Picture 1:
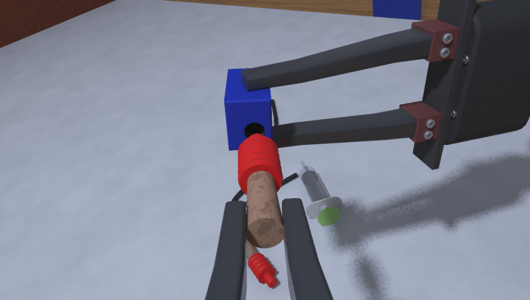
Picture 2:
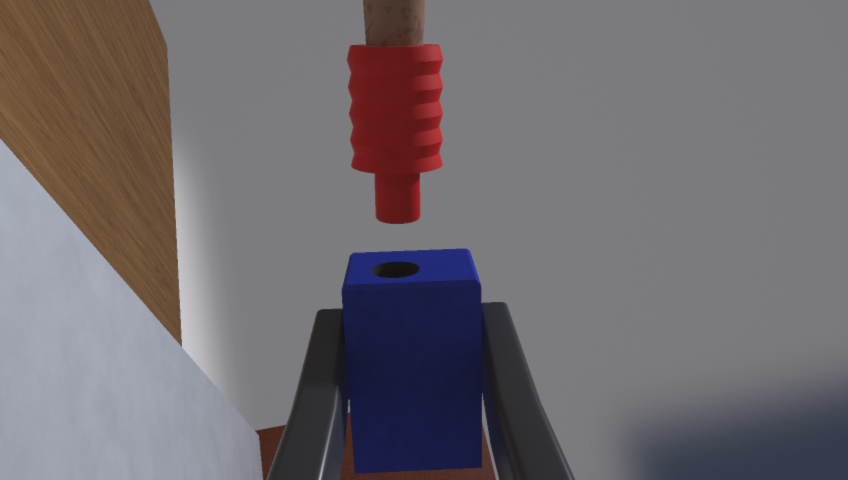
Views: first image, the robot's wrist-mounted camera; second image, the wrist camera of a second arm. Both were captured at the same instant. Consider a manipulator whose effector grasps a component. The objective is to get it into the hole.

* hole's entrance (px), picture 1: (254, 131)
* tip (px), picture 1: (257, 141)
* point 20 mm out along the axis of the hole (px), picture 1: (254, 152)
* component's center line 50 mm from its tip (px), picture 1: (262, 204)
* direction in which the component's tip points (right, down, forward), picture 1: [-0.06, -0.50, 0.86]
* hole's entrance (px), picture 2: (395, 269)
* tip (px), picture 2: (398, 217)
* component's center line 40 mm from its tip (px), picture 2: (394, 18)
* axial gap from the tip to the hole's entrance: 12 mm
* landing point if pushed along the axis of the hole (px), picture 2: (400, 271)
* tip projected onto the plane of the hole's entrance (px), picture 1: (256, 129)
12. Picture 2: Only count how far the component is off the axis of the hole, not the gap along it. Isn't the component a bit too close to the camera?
Yes
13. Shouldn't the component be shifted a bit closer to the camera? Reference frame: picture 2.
No
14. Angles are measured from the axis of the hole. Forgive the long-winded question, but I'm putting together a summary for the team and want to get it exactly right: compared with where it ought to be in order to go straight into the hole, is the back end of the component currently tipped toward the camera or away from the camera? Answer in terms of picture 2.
Toward
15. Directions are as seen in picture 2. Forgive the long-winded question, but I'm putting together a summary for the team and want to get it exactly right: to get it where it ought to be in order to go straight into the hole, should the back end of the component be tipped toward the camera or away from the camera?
Away
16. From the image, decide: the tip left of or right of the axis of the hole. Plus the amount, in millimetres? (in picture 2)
right, 1 mm
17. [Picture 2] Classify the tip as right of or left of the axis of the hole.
right
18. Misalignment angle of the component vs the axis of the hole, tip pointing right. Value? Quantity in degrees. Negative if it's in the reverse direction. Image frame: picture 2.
-1.4
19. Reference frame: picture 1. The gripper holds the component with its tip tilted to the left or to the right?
The tip is tilted to the left.
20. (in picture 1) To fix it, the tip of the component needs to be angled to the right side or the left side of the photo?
It needs to be angled to the right side.
